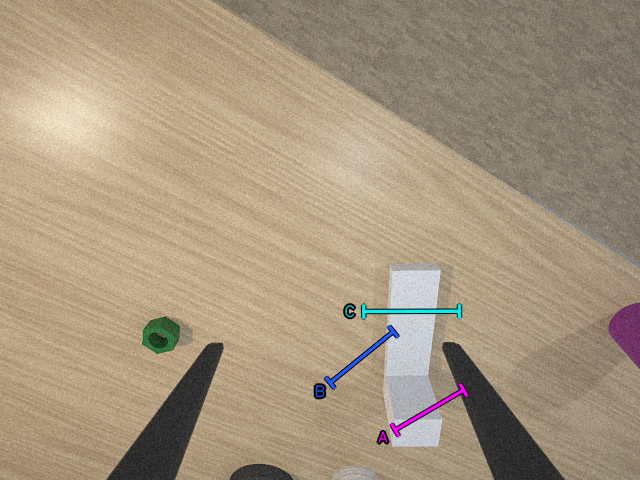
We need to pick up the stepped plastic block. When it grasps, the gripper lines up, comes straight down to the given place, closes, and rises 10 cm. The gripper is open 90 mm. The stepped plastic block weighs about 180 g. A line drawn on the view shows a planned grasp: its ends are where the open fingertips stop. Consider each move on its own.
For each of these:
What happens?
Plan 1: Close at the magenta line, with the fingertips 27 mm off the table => It slips out as the fingers close.
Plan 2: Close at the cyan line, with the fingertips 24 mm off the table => The fingers miss it, and close on air.
